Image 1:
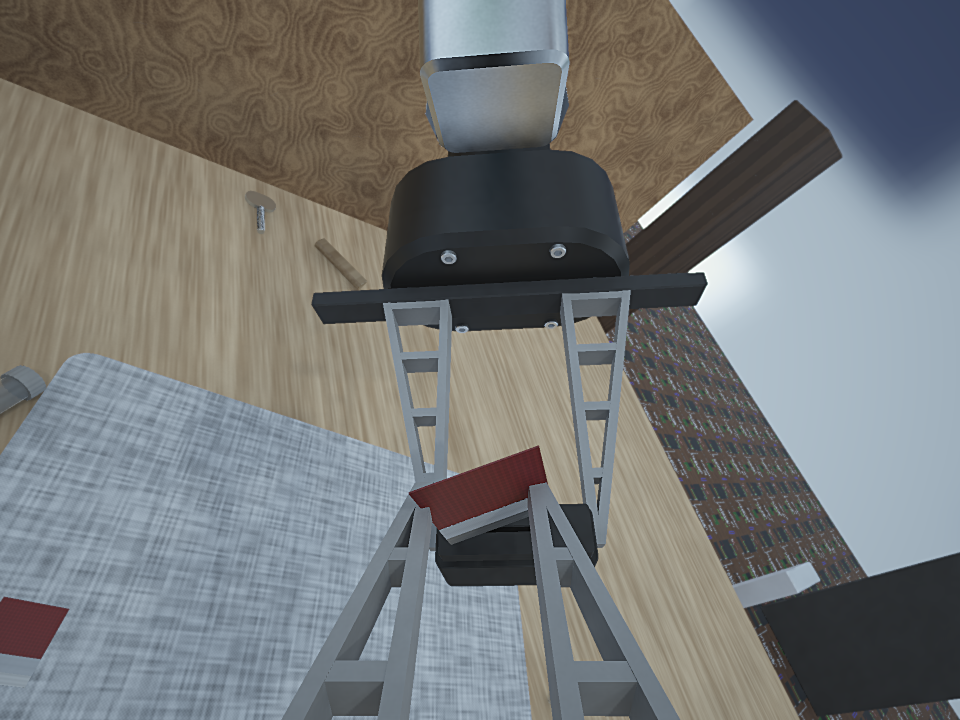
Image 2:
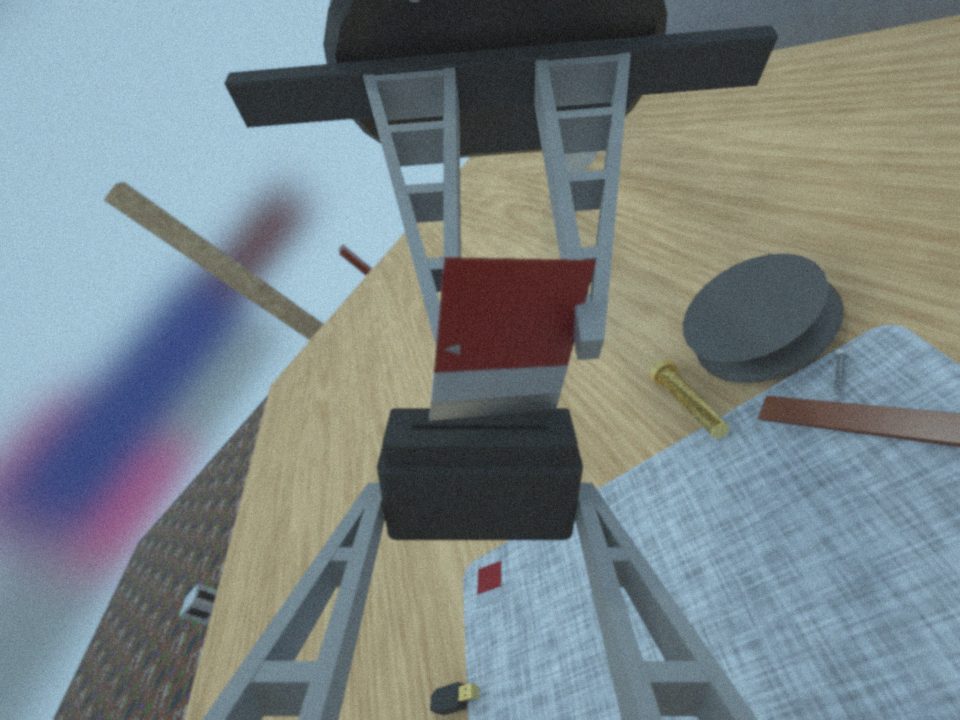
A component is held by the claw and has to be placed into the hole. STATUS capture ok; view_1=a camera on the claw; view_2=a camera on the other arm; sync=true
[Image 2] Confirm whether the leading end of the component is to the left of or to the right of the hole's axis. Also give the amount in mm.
3 mm right
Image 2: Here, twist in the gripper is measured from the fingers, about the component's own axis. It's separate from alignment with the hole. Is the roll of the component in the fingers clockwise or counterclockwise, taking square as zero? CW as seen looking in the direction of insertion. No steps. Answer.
counterclockwise
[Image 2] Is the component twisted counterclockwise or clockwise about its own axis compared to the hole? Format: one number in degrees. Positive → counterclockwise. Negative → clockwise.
+16
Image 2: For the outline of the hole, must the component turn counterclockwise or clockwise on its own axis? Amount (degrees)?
16° clockwise
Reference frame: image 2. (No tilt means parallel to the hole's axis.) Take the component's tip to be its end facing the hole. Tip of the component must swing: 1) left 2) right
2
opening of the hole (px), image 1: [514, 528]
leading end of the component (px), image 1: [501, 525]
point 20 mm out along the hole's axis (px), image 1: [512, 495]
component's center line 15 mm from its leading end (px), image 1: [489, 500]
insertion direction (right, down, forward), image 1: [0.07, 0.60, 0.79]
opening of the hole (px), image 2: [479, 426]
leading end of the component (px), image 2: [495, 413]
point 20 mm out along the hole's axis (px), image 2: [479, 331]
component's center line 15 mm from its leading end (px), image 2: [508, 343]
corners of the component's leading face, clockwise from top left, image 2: [431, 418], [552, 407], [554, 409], [432, 420]
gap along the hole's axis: 3 mm
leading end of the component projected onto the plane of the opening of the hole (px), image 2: [495, 426]
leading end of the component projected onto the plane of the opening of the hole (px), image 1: [502, 529]
